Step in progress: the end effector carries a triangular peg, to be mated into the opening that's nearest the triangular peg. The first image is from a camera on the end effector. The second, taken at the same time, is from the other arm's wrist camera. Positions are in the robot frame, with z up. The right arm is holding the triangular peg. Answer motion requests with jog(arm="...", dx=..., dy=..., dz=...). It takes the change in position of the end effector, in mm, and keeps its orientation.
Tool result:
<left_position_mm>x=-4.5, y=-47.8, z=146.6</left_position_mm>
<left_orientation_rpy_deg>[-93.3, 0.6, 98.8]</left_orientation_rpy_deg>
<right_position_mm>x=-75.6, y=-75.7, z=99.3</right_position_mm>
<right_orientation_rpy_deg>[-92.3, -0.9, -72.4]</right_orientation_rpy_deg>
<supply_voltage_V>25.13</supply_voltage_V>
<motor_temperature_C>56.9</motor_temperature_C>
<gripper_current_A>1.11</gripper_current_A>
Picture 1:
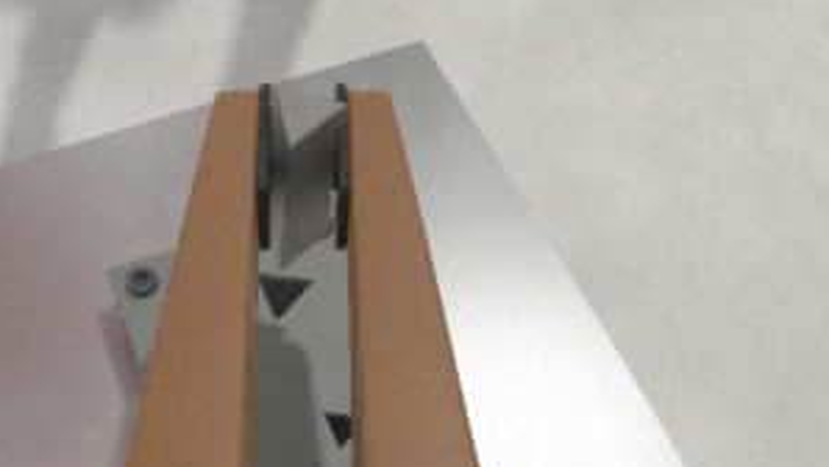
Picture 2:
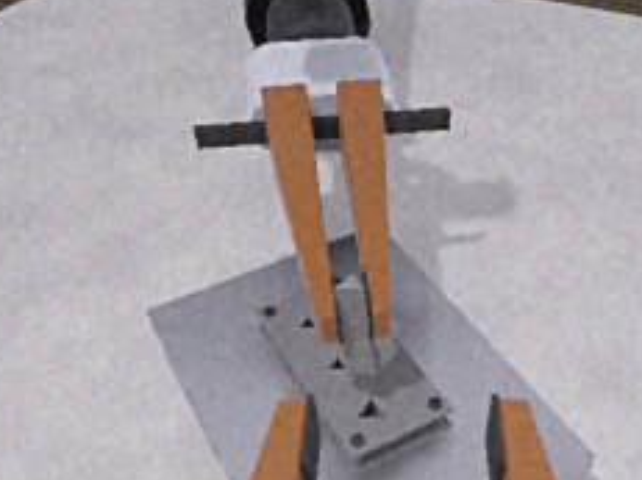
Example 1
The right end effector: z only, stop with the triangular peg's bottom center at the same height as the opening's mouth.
jog(arm="right", dx=0.0, dy=0.0, dz=-22.2)
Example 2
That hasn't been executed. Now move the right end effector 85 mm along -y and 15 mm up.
jog(arm="right", dx=0.0, dy=-85.0, dz=15.0)
